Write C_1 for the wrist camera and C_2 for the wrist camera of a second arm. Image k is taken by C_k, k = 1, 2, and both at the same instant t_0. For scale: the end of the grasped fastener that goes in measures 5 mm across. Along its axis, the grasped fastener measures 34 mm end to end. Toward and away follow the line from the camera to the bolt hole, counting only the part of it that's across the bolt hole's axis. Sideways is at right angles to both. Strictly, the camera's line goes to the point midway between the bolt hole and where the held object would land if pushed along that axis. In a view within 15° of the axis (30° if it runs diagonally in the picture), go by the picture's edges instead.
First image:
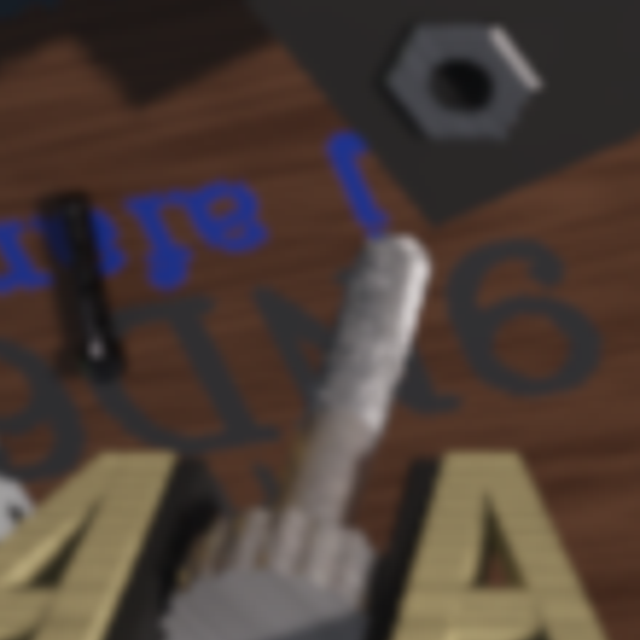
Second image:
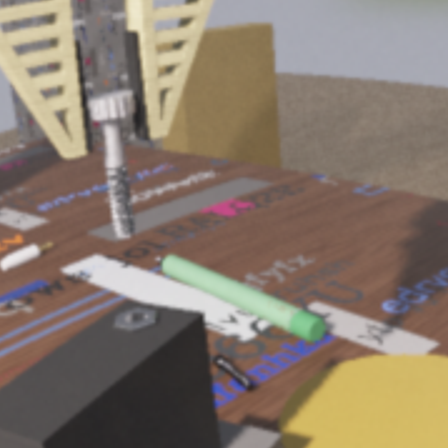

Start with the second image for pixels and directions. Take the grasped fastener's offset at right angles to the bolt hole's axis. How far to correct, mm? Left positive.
0.9 mm
